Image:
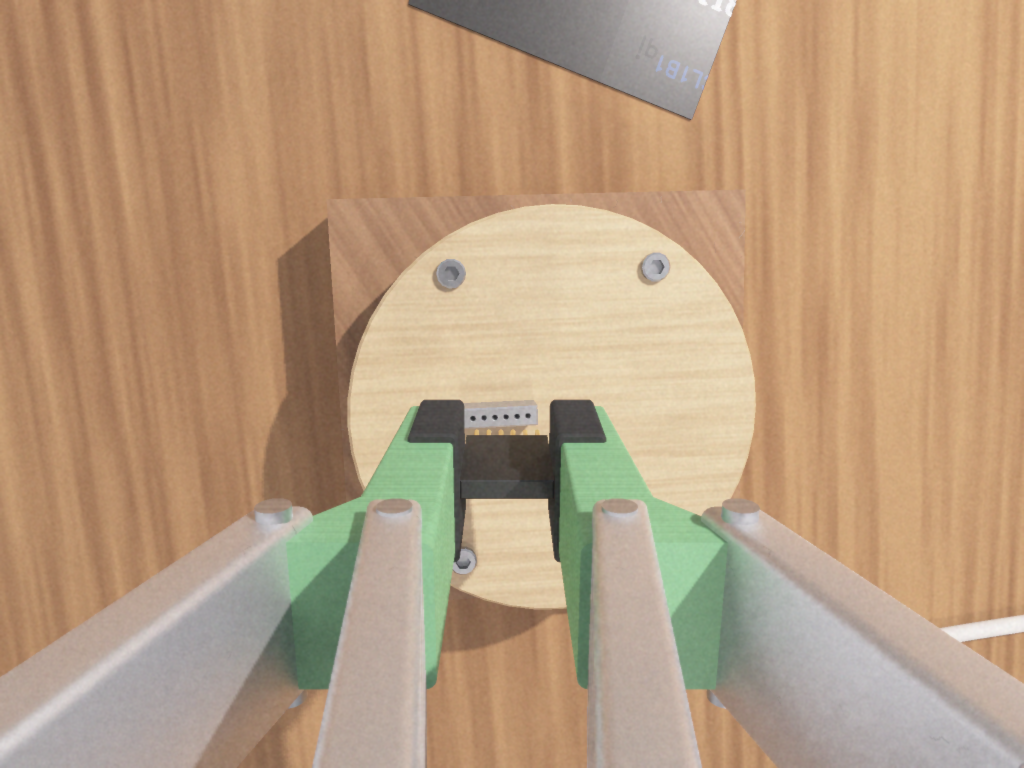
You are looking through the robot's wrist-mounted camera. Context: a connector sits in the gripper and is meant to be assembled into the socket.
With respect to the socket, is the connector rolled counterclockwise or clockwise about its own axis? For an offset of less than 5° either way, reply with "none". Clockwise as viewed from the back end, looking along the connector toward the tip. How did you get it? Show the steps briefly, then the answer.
Across its tip, its midline runs from (475, 431) to (538, 431)
Matched to the socket, that would run from (475, 432) to (538, 431)
So it's rolled about 1° clockwise
=> none

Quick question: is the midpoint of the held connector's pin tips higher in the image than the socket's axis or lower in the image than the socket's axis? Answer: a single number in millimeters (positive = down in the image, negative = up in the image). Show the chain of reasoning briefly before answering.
Tip at (506, 431), socket at (500, 417)
Gap along the axis ≈ 15.7 mm
Pushed straight in, it lands at (500, 417)
Its miss has a component of 0.3 px up in the image
Scale that way ≈ 4.26 px/mm
Offset = 0.3 / 4.26 = 0.1 mm
=> -0.1

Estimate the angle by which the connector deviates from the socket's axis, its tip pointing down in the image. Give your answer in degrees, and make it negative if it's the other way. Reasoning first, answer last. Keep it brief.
Tip at (506, 431)
30 mm back along its center line: (506, 488)
If it were straight, that would be at (523, 469)
The difference has a component of 19.4 px down in the image
At about 5.62 px/mm, that's 19.4 / 5.62 = 3.5 mm
Its back end leans asin(3.5 / 30) = 7° that way, so its tip points up in the image
=> -7
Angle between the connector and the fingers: 0°
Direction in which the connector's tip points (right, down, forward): [0.00, -0.27, 0.96]
